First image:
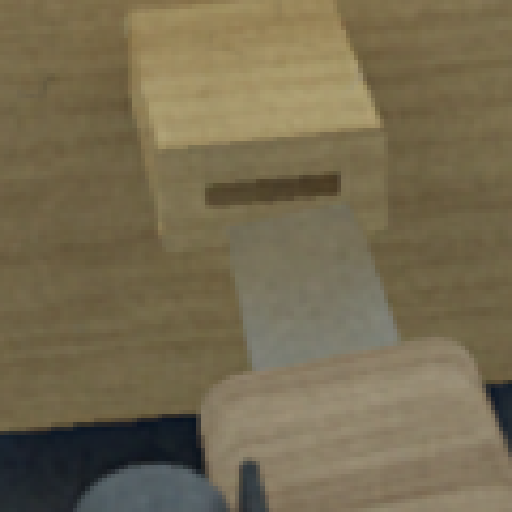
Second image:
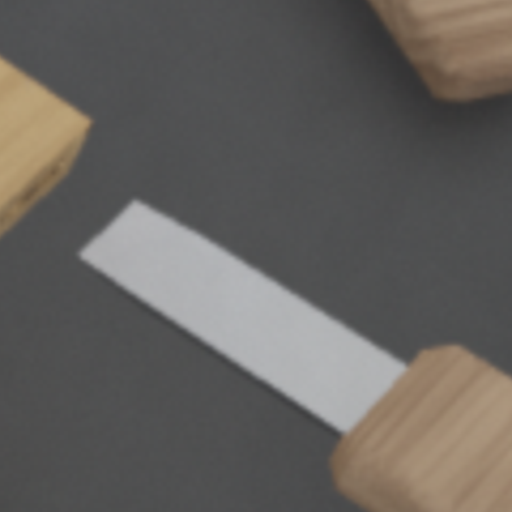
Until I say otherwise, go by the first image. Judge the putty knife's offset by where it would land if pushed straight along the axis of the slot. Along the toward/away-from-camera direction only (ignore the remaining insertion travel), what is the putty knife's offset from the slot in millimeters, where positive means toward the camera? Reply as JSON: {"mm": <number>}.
{"mm": 2.3}

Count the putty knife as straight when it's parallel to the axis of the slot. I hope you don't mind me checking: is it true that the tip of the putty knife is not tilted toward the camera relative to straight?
Yes

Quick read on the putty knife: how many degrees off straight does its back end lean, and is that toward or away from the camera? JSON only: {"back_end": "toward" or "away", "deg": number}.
{"back_end": "toward", "deg": 7}

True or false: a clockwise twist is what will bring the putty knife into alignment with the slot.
True
